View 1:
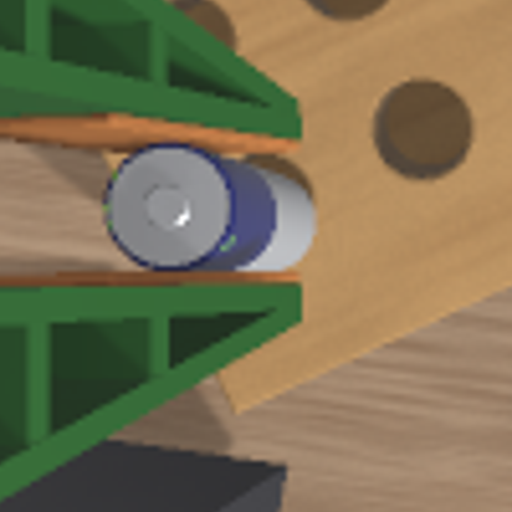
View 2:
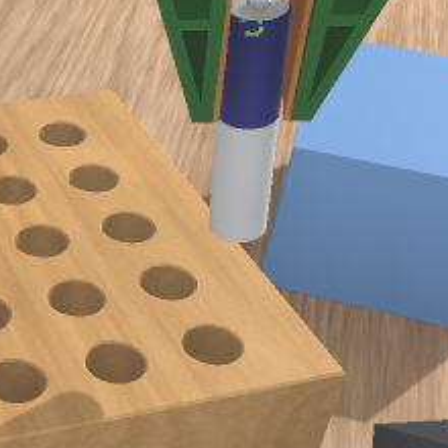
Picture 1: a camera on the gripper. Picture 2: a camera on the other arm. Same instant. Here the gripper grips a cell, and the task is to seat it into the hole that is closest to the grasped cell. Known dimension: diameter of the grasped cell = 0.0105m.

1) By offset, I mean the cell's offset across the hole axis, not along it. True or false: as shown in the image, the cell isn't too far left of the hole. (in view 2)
False
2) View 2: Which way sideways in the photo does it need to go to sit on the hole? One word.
right
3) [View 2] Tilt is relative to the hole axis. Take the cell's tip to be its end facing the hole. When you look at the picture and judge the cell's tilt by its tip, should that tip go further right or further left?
The tip should go further left.
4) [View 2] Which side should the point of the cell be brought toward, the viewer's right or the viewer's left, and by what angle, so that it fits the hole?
The viewer's left, 7°
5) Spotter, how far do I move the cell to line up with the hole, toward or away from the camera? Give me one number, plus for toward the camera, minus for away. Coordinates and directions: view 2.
+3.9 mm
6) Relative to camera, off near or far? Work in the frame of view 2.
Far
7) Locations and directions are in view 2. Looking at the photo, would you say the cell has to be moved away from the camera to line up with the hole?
No
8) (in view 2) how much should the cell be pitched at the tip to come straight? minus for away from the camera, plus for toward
+3°
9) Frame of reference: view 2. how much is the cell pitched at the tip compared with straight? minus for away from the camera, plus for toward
-3°
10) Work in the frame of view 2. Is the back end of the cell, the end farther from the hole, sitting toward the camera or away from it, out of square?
Toward the camera
